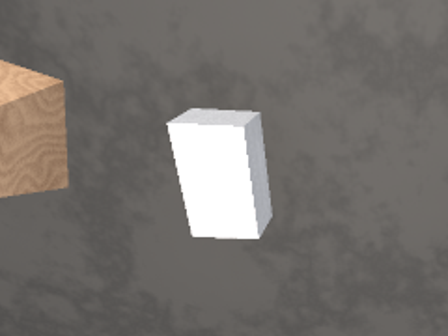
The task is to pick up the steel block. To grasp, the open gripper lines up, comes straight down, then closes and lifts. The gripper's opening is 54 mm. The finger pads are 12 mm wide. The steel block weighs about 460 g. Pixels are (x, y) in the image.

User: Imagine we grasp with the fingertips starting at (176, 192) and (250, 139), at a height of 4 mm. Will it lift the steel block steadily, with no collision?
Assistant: No
